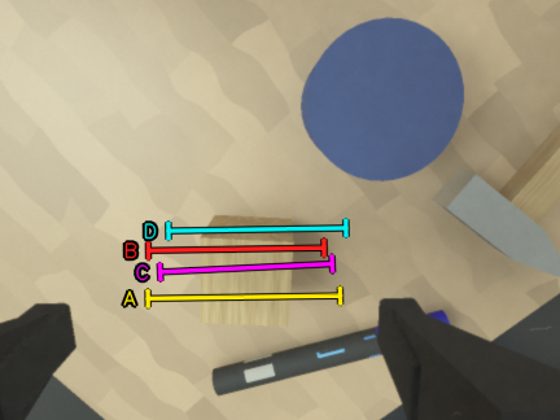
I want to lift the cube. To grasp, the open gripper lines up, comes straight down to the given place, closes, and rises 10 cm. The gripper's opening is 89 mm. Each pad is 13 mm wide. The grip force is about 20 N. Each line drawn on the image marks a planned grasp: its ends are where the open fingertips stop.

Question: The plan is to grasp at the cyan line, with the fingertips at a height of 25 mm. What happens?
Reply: It's held firmly, and lifts cleanly.
